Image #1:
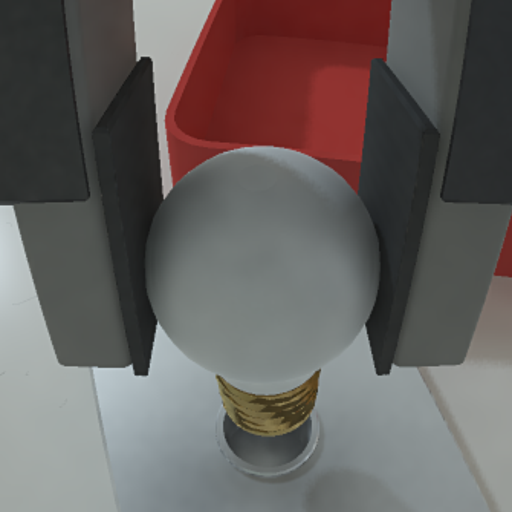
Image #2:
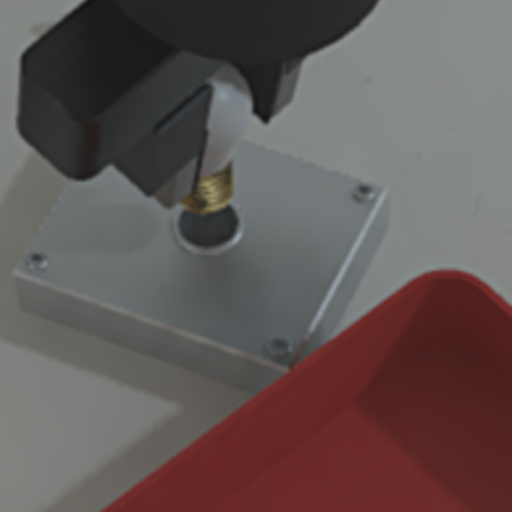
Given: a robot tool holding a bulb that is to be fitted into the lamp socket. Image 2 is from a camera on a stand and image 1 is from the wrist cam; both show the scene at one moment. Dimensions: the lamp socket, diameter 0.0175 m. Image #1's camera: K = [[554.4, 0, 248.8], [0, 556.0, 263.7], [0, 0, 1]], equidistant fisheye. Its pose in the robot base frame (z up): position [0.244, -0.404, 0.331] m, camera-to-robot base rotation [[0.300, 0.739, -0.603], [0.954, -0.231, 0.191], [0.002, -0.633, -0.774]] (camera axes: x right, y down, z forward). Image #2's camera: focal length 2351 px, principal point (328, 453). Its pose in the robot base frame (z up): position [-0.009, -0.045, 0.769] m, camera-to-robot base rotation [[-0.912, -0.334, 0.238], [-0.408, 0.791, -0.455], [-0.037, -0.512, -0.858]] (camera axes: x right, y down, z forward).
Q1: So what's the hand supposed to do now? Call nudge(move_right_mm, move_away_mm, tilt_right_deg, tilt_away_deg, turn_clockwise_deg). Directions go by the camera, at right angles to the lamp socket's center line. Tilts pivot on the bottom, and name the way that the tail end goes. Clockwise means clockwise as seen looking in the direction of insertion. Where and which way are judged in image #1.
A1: nudge(0.1, 0.0, 3, 0, 0)
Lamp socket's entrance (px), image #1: (267, 425)
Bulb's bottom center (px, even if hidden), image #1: (269, 393)
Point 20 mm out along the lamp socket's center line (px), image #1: (271, 379)
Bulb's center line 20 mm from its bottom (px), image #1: (266, 332)
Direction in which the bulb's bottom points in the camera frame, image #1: [0.05, 0.63, 0.77]
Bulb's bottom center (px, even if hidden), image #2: (204, 191)
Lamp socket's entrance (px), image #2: (208, 222)
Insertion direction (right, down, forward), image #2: [0.04, 0.51, 0.86]
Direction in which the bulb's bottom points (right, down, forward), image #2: [0.00, 0.55, 0.84]
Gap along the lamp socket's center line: 14.4 mm
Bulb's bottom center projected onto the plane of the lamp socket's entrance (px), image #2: (208, 222)
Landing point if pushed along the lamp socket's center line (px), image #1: (266, 425)
